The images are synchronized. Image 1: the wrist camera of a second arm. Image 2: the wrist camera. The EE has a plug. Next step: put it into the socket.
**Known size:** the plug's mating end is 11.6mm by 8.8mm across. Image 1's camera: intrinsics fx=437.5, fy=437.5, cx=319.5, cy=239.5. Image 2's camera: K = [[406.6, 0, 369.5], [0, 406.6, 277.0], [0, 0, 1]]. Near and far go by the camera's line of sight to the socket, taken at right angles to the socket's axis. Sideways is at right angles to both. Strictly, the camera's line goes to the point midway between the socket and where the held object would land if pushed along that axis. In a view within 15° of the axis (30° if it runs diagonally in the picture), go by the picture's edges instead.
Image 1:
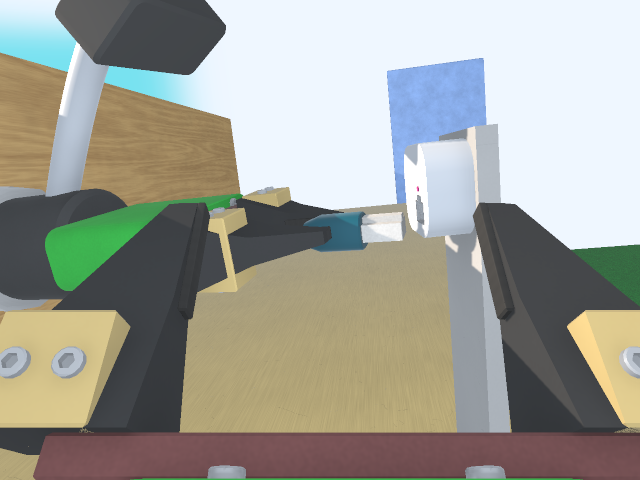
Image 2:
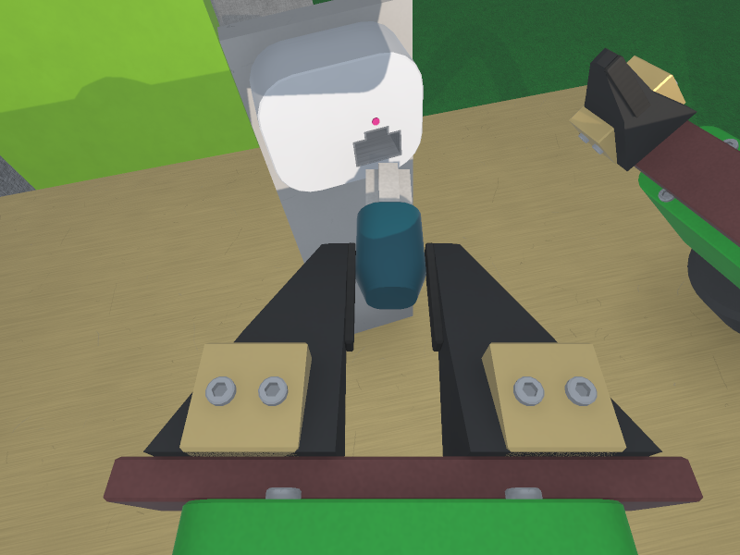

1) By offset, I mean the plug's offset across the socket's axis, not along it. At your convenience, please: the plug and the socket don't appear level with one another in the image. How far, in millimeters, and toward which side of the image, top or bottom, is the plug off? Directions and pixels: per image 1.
Toward the bottom, 5.1 mm
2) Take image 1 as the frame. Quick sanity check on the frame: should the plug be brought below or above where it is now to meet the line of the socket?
Above
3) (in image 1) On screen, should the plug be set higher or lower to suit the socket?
higher
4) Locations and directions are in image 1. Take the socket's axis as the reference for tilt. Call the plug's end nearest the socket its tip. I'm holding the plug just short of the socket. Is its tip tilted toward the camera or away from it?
Toward the camera.
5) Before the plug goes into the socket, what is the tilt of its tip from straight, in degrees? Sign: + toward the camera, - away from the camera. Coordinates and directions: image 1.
+16°
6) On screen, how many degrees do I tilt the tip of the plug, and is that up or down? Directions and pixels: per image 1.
2°, up
